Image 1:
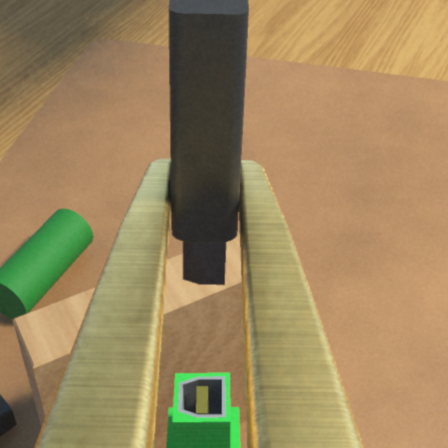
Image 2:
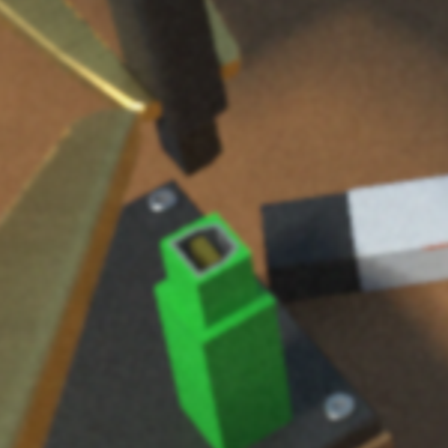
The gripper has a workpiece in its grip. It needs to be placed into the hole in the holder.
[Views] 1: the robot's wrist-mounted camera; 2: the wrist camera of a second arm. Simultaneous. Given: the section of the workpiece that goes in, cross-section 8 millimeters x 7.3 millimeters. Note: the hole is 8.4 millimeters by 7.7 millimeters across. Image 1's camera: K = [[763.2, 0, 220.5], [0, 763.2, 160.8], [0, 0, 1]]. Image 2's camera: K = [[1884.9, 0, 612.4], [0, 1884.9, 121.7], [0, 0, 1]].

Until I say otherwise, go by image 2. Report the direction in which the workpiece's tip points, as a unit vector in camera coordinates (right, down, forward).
[0.00, 0.67, 0.74]

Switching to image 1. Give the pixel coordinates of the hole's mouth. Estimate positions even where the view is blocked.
(202, 396)

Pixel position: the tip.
(203, 269)

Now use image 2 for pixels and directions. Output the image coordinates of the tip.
(194, 153)

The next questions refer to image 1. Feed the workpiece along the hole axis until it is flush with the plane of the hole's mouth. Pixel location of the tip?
(206, 378)

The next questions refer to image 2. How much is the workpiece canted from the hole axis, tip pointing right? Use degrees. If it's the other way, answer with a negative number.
2.4

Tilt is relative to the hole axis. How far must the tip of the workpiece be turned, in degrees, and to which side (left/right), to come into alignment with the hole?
2.4 degrees, left

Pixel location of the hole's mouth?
(206, 247)

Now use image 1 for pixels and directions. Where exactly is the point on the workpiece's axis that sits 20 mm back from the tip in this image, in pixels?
(205, 178)

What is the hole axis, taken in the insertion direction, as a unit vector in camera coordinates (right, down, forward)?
[0.01, 0.83, 0.56]

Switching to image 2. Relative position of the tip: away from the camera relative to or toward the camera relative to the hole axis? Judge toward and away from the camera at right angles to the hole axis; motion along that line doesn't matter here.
Toward

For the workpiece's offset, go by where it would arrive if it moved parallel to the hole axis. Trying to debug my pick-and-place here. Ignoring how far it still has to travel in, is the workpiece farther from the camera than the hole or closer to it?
Closer

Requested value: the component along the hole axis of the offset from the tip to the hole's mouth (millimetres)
28.7 mm

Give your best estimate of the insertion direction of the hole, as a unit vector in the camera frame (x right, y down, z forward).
[-0.04, 0.67, 0.74]

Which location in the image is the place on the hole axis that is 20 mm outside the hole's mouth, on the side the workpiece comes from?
(191, 170)

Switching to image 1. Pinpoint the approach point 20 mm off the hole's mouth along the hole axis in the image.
(199, 322)

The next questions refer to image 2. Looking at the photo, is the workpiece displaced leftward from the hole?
No

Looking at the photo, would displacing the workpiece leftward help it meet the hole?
Yes

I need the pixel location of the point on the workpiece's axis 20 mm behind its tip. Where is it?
(172, 65)

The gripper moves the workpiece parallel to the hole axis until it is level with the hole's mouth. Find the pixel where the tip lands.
(215, 265)

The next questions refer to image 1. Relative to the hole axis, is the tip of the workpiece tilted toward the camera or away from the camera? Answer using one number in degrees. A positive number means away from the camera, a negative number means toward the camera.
1.6

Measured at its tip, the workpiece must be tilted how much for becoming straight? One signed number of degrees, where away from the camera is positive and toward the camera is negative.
-1.6°
